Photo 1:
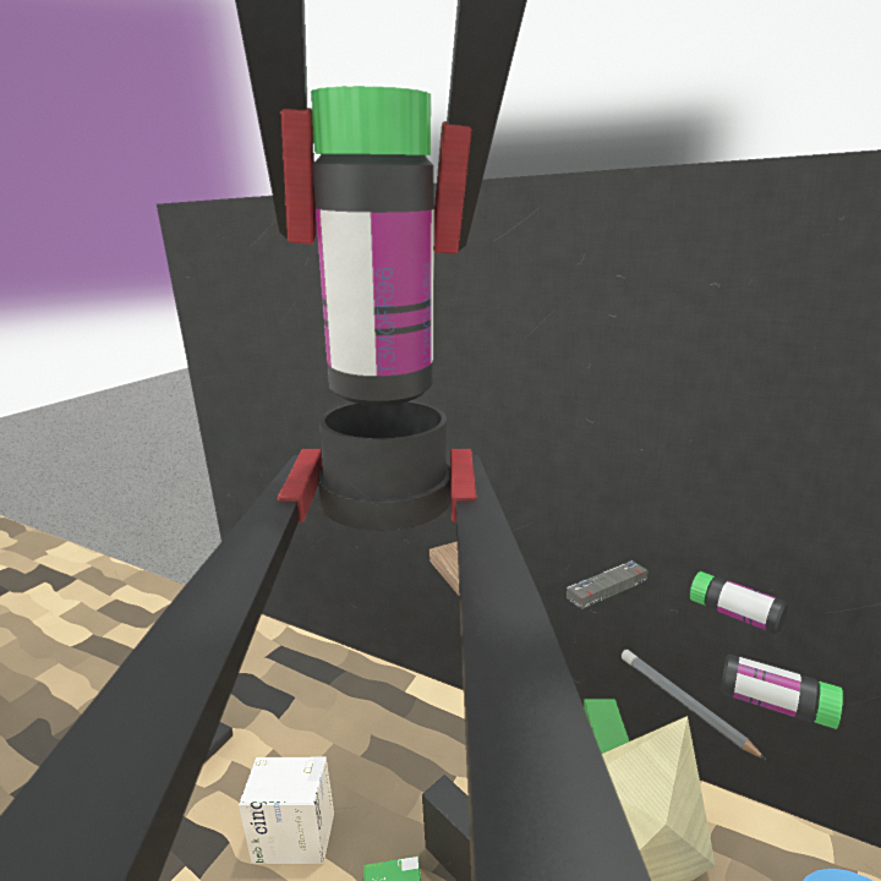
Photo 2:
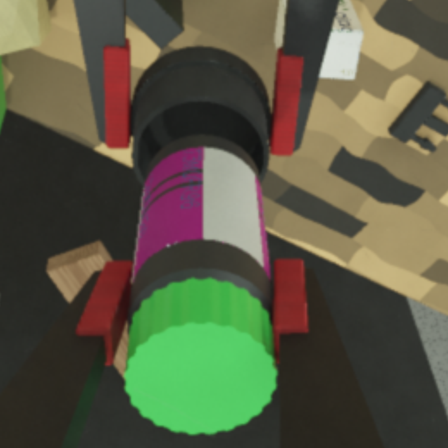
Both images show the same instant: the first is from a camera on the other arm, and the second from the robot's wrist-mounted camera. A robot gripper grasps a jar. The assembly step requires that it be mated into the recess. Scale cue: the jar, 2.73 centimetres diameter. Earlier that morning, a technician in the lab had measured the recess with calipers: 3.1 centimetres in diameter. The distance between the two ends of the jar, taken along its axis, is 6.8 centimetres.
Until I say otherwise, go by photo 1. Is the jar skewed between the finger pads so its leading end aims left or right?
Right
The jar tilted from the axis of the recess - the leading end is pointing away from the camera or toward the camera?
Away
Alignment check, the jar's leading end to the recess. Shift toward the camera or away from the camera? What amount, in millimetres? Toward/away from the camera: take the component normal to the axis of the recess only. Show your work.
Photo 1: leading end at (381, 389), recess at (383, 417)
Photo 2: leading end at (202, 182), recess at (200, 157)
Let g be the gap along the axis, d the offset away from photo 1's camera, and s the offset to the right in photo 1
s ≈ -0.4 mm
In photo 1 it looks 7.6 mm out along the axis: 0.95 g + 0.32 d = 7.6
In photo 2 it looks 5.8 mm out along the axis: 0.53 g + 0.84 d + 0.06 s = 5.8
Solving: g = 7.2 mm, d = 2.4 mm
Answer: Toward, 2.4 mm
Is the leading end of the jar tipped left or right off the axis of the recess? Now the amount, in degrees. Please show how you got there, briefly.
Leading end at (381, 389)
50 mm back along its center line: (374, 184)
If it were straight, that would be at (375, 184)
The difference has a component of 0.8 px left
At about 4.32 px/mm, that's 0.8 / 4.32 = 0.2 mm
Its back end leans asin(0.2 / 50) = 0° that way
Answer: 0°
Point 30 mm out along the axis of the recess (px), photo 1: (380, 303)
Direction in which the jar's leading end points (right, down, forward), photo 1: [-0.01, 0.90, 0.43]
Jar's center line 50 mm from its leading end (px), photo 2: (201, 314)
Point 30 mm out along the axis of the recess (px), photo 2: (200, 232)
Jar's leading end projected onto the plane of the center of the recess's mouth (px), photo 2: (202, 165)
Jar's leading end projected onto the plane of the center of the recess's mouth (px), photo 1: (382, 415)
